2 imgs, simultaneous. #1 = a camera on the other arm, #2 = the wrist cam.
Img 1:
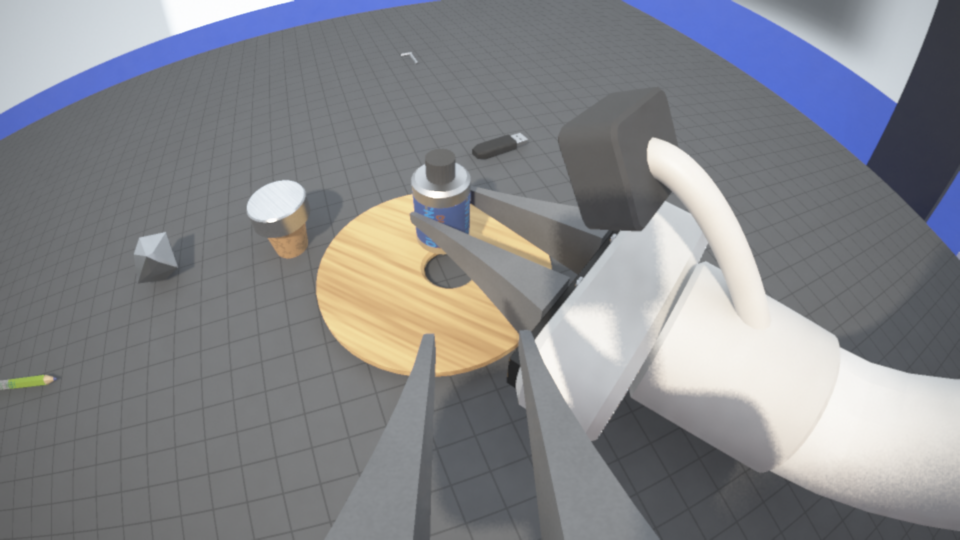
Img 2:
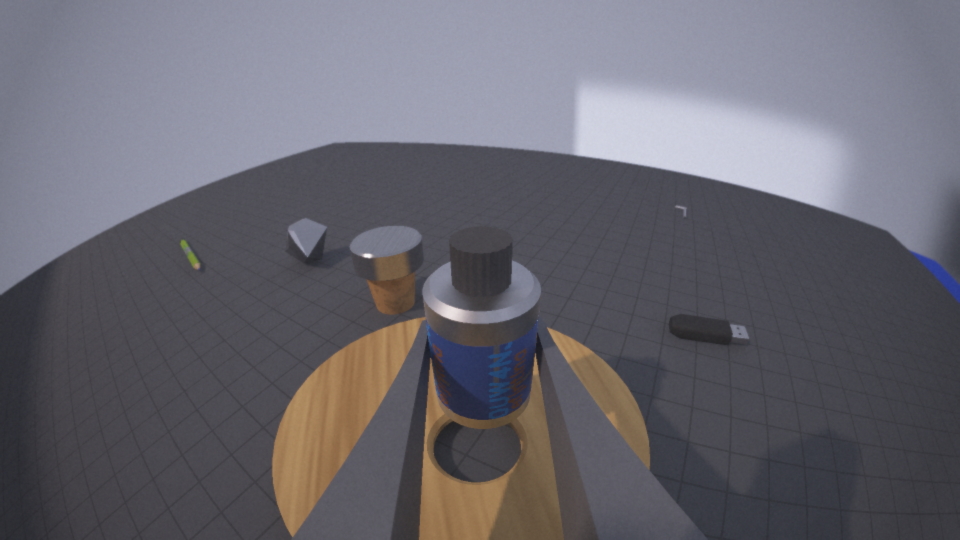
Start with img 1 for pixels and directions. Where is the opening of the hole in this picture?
(450, 265)
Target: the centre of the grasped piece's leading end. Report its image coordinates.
(443, 237)
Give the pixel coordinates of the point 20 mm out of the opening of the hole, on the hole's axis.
(448, 242)
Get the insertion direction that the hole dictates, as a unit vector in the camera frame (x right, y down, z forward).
[0.00, 0.66, 0.75]
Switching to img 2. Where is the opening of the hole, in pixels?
(476, 441)
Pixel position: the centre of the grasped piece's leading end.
(483, 394)
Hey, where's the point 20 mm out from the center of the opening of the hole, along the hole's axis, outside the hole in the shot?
(475, 407)
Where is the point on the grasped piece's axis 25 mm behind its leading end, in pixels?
(482, 340)
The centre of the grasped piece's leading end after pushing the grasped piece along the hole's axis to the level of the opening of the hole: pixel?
(484, 425)
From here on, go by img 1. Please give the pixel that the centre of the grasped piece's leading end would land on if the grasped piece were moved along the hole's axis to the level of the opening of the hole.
(444, 257)
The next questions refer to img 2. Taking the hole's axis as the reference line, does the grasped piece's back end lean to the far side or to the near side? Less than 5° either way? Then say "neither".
neither
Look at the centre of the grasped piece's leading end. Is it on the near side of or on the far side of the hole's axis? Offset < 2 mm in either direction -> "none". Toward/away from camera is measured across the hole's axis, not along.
far side
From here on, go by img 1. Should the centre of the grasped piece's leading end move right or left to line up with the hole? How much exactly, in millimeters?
3.3 mm right
